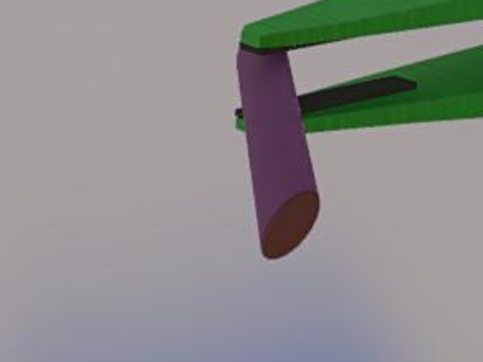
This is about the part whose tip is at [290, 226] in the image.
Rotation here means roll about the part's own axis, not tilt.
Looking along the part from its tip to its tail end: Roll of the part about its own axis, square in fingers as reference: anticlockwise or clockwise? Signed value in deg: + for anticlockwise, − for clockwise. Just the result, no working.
-31
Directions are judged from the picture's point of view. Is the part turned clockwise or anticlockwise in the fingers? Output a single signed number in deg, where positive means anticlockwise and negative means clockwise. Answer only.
-31
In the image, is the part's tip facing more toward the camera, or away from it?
toward
